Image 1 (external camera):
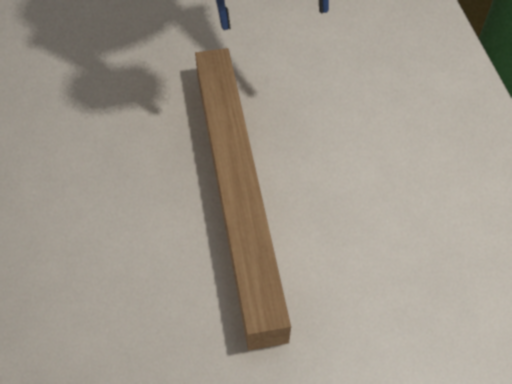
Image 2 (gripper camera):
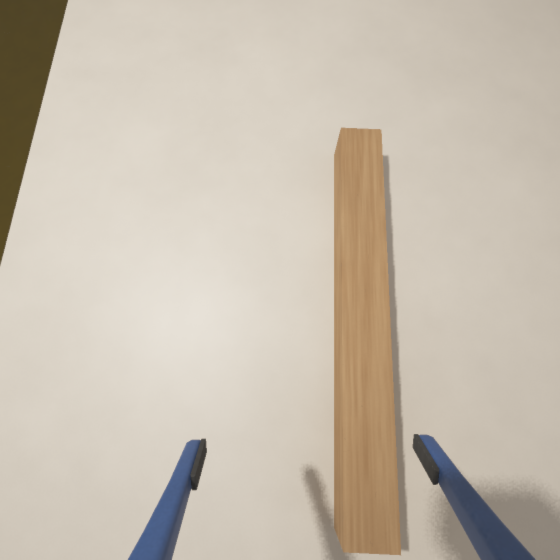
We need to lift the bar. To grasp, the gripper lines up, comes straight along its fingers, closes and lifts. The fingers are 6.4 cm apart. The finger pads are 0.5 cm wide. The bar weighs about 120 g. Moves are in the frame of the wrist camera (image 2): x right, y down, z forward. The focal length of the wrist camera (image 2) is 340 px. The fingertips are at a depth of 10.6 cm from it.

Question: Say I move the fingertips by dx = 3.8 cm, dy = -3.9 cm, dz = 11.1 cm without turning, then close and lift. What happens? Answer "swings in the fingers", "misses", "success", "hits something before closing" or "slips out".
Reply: success

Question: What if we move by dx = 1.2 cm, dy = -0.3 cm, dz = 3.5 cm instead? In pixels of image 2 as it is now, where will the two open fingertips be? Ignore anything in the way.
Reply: (255, 397) and (409, 394)
